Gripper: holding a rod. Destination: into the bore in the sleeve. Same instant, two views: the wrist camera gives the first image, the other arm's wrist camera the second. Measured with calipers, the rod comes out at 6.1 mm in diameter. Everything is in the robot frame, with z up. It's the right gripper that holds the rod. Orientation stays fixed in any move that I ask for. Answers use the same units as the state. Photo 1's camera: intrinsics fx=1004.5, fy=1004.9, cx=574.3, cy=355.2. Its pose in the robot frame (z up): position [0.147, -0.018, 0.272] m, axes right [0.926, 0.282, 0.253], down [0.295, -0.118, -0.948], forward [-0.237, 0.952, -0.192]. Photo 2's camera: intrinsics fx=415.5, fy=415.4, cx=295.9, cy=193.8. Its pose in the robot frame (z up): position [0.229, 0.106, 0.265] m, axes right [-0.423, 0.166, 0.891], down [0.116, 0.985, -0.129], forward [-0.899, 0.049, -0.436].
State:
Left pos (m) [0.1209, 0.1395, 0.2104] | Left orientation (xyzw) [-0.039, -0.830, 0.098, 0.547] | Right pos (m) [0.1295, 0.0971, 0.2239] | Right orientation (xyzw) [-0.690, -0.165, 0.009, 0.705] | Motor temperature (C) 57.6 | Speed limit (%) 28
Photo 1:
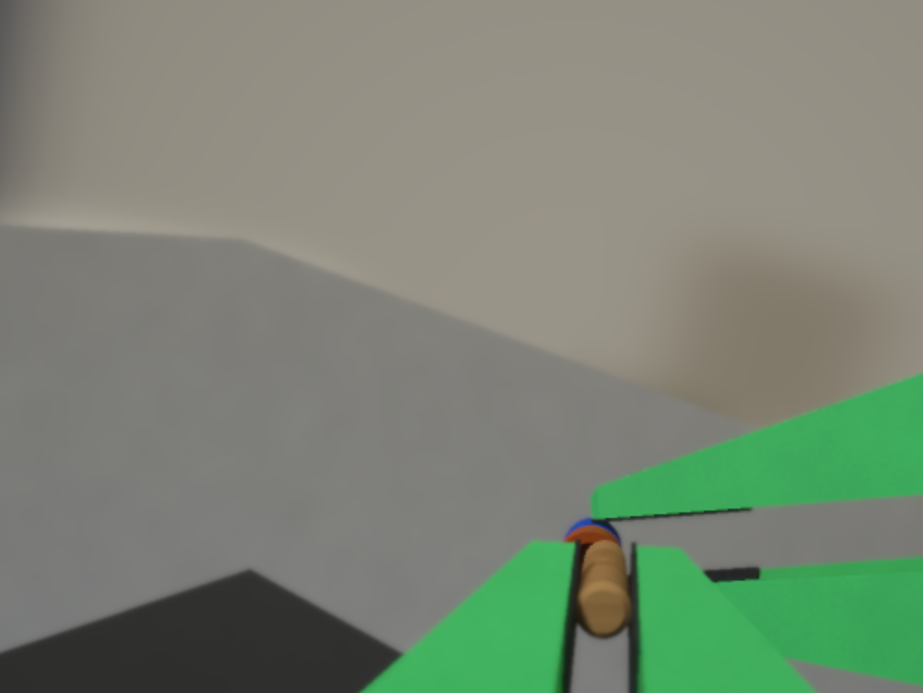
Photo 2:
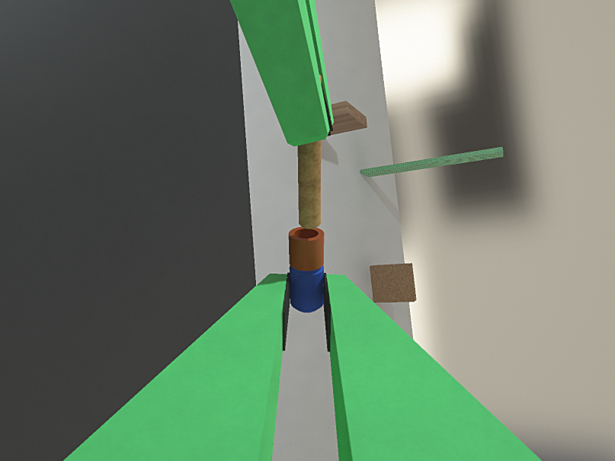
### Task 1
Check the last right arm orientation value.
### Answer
[-0.690, -0.165, 0.009, 0.705]
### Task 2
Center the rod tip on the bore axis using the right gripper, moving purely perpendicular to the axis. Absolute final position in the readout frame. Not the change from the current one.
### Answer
[0.1277, 0.0963, 0.2221]
